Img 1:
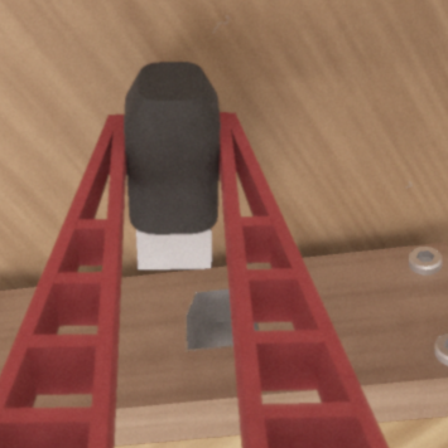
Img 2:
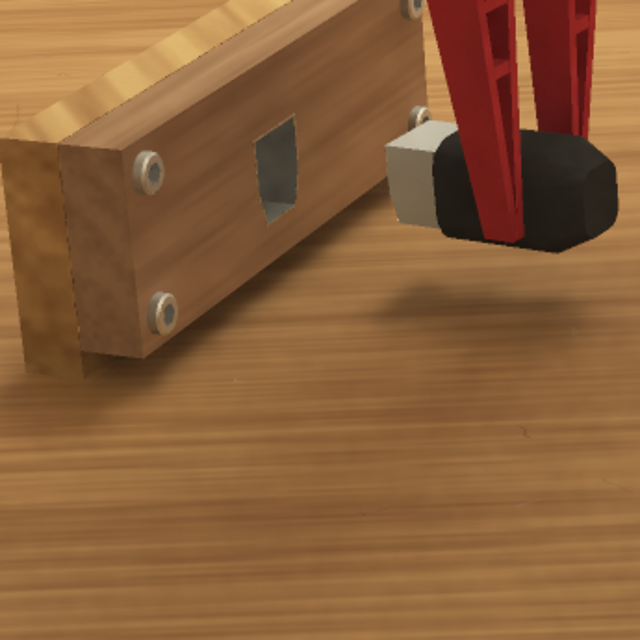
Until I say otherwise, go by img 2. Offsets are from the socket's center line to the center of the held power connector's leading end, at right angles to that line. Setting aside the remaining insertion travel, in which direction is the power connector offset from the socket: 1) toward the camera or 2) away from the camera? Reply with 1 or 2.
2
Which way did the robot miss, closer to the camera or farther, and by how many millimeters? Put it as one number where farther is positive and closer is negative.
+5.9 mm
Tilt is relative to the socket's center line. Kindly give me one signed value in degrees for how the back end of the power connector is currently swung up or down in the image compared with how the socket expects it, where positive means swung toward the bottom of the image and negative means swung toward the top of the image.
+2°
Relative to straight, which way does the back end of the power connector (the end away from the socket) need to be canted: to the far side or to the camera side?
Far side
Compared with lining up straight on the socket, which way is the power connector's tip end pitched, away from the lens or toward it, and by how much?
Away from the lens, 8°
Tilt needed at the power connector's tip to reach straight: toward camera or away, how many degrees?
Toward, 8°
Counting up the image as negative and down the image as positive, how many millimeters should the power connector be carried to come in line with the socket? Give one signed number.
+1.9 mm
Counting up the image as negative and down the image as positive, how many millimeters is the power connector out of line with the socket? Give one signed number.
-1.9 mm
